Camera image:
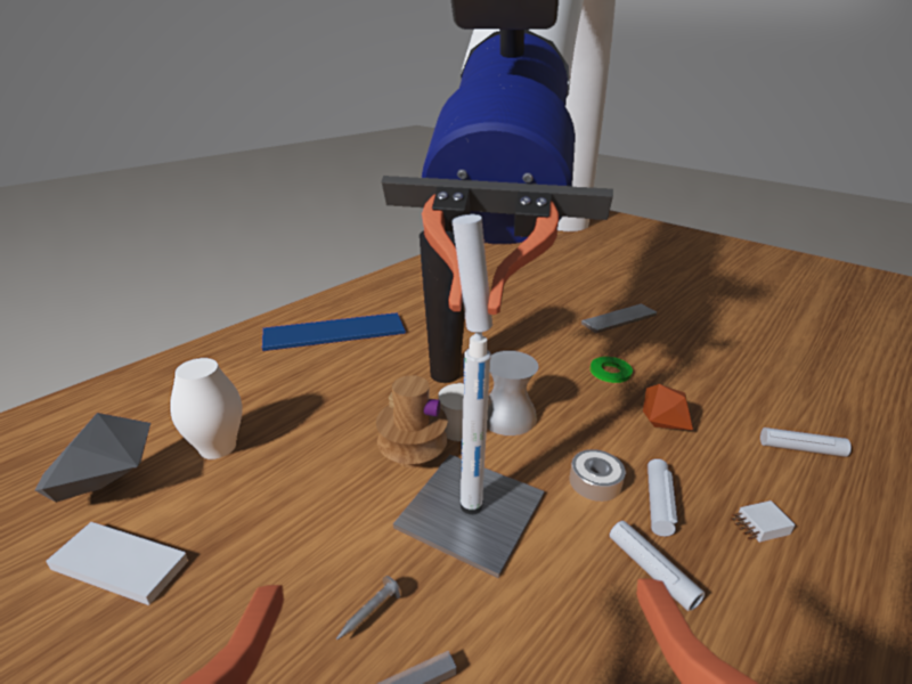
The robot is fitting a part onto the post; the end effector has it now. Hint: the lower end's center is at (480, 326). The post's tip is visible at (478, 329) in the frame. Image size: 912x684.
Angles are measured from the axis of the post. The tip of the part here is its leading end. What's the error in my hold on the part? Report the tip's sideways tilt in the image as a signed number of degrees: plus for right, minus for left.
8°

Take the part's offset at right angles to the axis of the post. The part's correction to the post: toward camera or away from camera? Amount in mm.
Away from camera, 2.0 mm.
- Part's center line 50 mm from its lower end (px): (467, 224)
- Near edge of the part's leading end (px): (479, 332)
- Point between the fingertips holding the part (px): (474, 309)
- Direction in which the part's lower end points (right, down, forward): [0.13, 0.87, 0.48]
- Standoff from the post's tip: 2.6 mm
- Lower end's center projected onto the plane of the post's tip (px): (479, 331)
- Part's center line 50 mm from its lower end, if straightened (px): (484, 223)
